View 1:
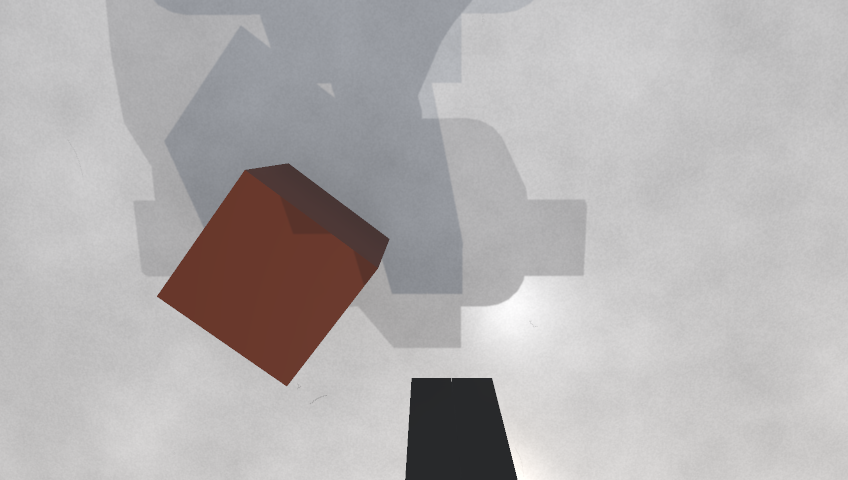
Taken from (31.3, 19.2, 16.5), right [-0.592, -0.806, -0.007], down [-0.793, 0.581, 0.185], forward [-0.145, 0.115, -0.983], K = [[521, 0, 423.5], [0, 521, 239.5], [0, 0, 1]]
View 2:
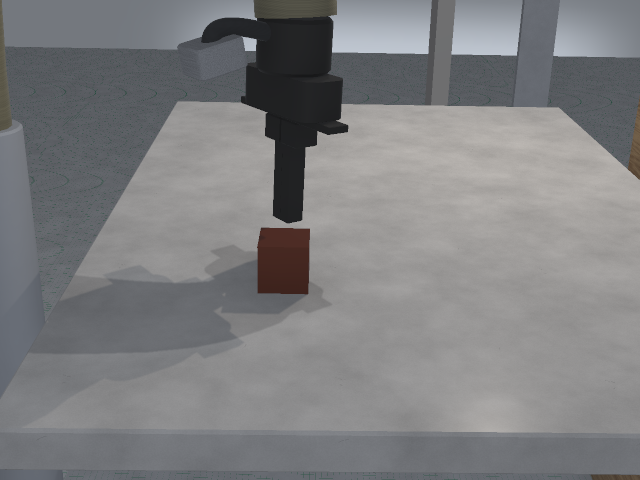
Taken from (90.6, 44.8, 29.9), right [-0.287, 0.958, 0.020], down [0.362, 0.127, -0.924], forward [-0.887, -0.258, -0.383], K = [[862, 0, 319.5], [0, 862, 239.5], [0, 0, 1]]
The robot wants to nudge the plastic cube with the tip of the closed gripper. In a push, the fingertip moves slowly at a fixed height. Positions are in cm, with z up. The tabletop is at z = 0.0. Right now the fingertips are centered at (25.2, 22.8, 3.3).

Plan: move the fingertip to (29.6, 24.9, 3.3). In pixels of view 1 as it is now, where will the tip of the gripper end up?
(295, 322)

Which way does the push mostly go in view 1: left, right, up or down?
left

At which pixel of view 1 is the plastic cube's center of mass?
(287, 264)

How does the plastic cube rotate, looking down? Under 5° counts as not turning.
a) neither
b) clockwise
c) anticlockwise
b
